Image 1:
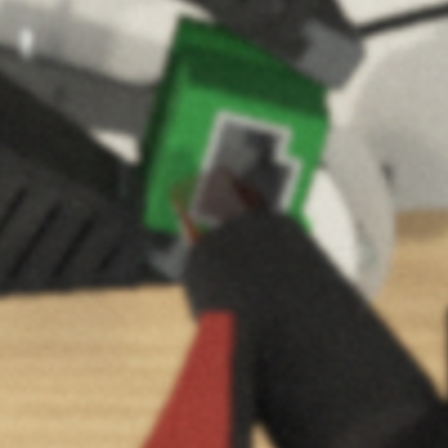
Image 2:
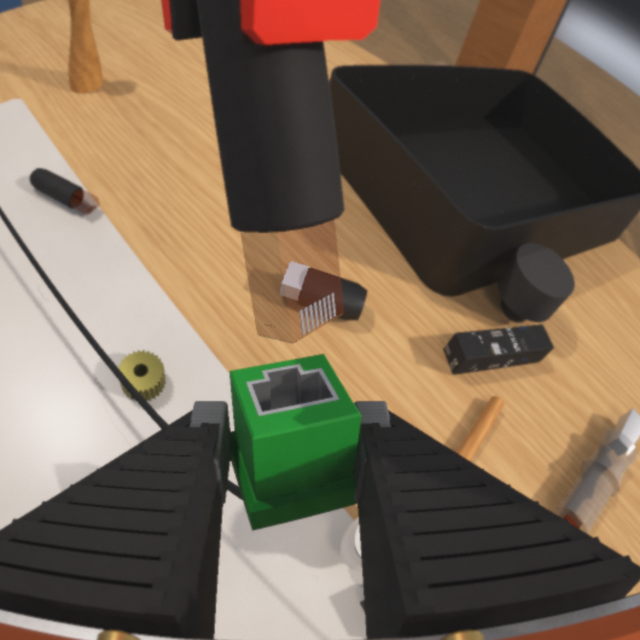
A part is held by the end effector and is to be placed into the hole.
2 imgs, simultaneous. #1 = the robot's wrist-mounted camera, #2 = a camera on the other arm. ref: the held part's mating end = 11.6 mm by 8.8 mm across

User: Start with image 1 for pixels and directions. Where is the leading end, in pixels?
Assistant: (211, 220)
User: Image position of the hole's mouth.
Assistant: (239, 174)
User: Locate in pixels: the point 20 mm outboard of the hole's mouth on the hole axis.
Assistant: (245, 244)
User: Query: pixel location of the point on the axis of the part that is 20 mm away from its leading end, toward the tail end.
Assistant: (265, 296)
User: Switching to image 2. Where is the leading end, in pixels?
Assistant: (302, 324)
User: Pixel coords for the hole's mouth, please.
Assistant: (291, 390)
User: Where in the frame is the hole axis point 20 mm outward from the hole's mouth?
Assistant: (293, 285)
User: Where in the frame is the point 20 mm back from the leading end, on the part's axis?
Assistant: (283, 184)
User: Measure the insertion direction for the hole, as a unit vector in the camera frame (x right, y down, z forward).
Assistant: [-0.01, 0.83, 0.56]
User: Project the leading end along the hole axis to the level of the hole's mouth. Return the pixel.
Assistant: (299, 404)
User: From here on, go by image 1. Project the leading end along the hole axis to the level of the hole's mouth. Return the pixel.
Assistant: (208, 168)
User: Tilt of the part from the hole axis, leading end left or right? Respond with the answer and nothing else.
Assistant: Left
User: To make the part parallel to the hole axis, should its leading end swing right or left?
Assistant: Right
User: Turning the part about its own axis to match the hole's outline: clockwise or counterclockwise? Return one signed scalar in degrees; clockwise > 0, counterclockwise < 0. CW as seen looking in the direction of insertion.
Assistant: 33
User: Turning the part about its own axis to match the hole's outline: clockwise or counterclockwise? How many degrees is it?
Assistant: Clockwise, 33°
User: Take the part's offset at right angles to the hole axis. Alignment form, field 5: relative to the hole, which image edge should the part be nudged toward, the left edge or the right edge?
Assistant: Right edge
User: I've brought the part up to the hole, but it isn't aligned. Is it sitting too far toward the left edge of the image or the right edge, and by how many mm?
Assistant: The left edge, 3.4 mm
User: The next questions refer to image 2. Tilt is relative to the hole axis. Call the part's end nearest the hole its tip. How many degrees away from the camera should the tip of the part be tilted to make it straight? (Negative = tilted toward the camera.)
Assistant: 12°
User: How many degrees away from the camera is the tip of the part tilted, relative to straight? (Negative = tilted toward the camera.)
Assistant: -12°
